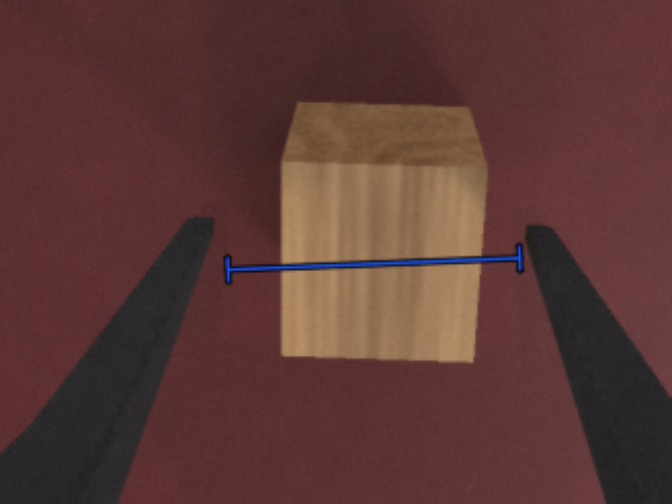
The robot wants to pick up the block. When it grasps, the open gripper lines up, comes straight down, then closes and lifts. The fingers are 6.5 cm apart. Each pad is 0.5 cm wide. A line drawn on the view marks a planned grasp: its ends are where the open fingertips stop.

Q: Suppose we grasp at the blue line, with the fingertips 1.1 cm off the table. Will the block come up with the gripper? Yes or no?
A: Yes
